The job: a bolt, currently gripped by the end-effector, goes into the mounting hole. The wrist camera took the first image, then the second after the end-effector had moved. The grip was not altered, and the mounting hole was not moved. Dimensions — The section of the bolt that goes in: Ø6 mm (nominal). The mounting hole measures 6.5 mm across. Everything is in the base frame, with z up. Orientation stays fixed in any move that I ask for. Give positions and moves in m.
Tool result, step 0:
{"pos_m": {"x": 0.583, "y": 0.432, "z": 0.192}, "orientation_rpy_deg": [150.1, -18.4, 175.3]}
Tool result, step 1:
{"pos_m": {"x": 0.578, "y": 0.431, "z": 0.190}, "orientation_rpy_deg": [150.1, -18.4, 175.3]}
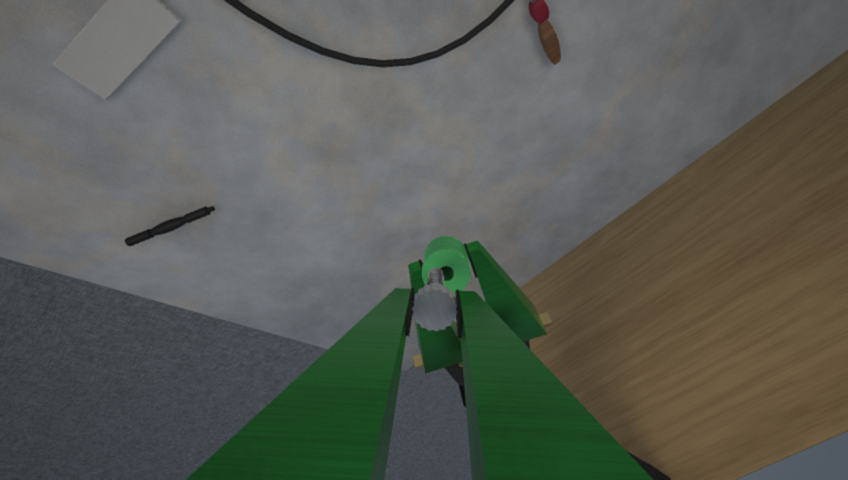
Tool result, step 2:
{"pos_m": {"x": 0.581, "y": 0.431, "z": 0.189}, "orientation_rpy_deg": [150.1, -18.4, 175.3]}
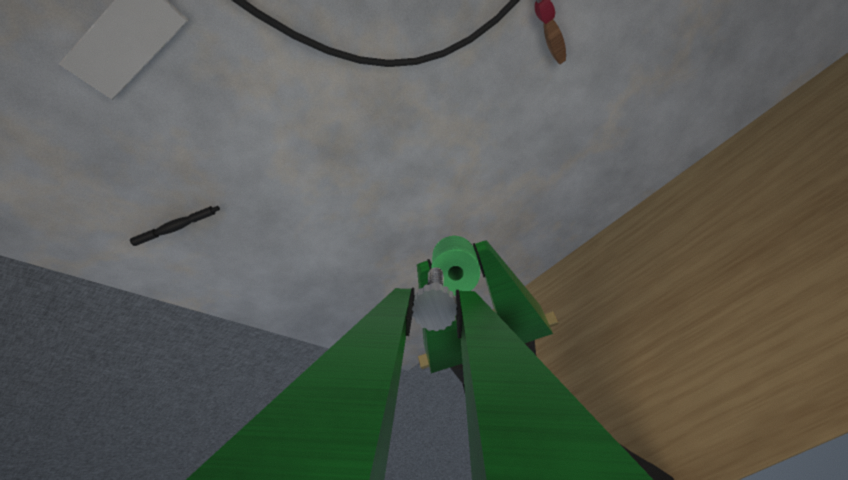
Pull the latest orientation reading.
[150.1, -18.4, 175.3]
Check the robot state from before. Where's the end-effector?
{"x": 0.581, "y": 0.431, "z": 0.189}
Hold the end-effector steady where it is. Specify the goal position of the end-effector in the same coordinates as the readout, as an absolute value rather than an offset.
{"x": 0.581, "y": 0.431, "z": 0.189}
